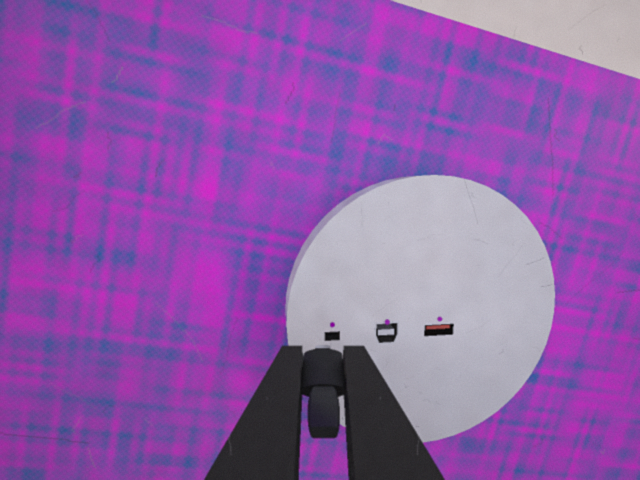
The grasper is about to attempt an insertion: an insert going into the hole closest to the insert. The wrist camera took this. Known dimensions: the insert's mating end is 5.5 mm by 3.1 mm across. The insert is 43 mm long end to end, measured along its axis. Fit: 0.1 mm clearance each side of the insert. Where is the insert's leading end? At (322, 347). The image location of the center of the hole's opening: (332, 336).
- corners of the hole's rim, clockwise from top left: (324, 332), (339, 331), (339, 339), (324, 340)
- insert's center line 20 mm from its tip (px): (323, 378)
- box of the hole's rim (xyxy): [324, 331, 339, 340]
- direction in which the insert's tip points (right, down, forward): [0.00, -0.16, 0.99]
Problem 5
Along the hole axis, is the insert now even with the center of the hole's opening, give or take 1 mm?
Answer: no
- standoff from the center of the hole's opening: 5.5 mm
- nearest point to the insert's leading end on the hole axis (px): (334, 342)
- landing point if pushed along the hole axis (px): (320, 341)
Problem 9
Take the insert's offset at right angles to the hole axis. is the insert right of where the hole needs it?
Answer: no
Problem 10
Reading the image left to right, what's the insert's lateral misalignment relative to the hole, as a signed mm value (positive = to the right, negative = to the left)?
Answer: -4.8 mm
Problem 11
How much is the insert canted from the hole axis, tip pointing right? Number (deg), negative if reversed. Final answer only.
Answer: 7
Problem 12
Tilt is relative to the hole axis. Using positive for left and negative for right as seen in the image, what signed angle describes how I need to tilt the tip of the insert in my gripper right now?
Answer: 7°
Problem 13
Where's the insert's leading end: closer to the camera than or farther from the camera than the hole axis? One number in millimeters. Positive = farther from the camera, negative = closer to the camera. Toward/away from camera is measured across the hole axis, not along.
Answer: 0.3
